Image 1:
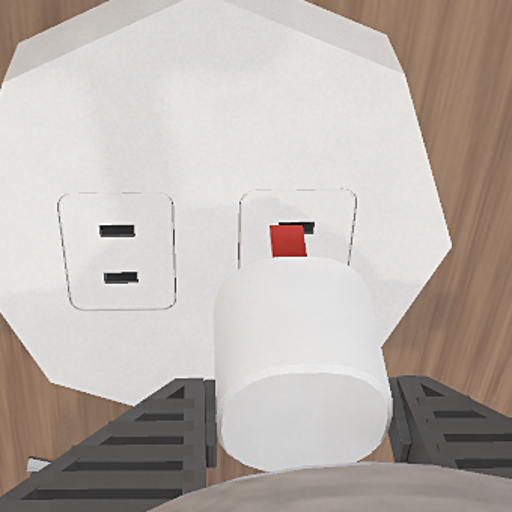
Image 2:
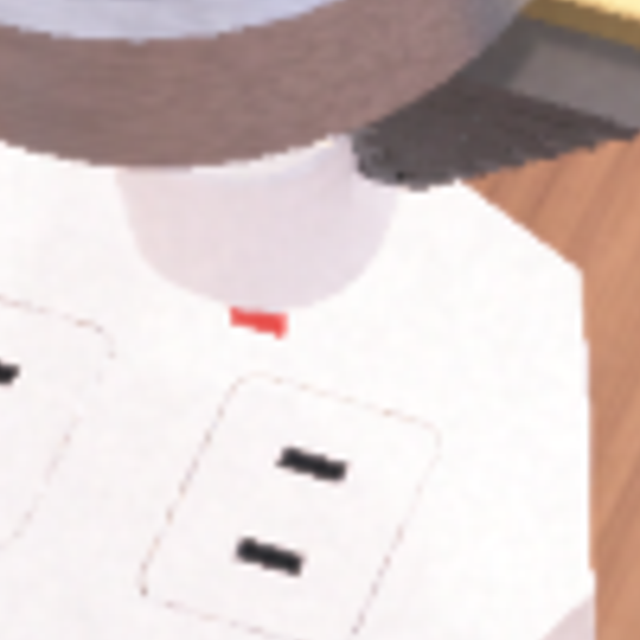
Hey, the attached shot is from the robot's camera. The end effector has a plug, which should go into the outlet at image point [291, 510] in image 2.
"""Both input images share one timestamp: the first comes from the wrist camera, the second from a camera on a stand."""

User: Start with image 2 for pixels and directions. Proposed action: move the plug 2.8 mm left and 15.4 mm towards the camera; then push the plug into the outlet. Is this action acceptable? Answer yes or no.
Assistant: No. Tilt the plug's tail end 2.5 degrees right and 4.2 degrees away from the camera, pivoting on its tip. Then make that move, and push it straight in.
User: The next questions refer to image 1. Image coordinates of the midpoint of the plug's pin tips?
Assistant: (283, 253)
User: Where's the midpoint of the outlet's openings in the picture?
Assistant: (294, 252)
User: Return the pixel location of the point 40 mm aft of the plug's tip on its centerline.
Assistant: (301, 403)
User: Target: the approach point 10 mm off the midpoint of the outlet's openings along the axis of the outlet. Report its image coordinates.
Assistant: (298, 277)
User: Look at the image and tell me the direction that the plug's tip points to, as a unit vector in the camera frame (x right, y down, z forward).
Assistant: [0.02, -0.73, 0.69]
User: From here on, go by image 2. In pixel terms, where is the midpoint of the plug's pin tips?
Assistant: (283, 280)
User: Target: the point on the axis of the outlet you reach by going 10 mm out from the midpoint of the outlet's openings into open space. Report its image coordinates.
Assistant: (284, 463)
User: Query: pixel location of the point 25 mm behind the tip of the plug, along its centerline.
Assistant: (256, 166)
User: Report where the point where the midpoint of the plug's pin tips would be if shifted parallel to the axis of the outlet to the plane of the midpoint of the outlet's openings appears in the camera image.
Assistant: (299, 393)
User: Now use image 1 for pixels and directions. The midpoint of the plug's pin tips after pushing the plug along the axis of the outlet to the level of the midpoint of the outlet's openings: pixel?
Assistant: (275, 194)
